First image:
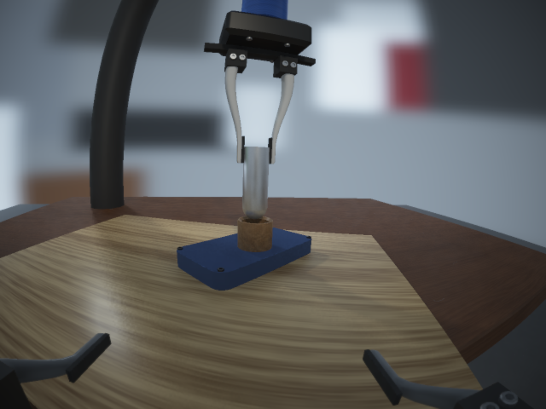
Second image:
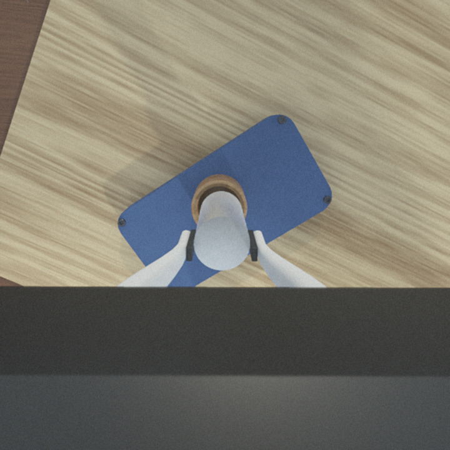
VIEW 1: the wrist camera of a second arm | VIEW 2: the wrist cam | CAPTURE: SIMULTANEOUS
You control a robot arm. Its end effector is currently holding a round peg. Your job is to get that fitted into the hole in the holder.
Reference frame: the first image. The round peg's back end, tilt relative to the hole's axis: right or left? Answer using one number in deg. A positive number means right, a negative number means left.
0
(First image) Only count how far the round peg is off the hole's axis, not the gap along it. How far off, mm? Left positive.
0.9 mm
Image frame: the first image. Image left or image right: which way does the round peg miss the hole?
Image left
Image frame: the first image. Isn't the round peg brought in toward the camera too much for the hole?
Yes
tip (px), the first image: x=254, y=218
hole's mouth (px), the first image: x=255, y=219
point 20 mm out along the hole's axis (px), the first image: x=256, y=198
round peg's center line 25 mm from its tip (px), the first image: x=255, y=191
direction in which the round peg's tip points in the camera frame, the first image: [-0.04, 0.98, 0.17]
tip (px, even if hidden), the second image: x=221, y=207
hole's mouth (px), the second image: x=219, y=208
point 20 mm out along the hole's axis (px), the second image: x=218, y=217
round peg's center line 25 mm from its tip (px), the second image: x=221, y=218
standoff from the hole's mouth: 0.9 mm
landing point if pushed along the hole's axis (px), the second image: x=221, y=207
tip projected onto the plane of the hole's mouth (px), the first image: x=254, y=219
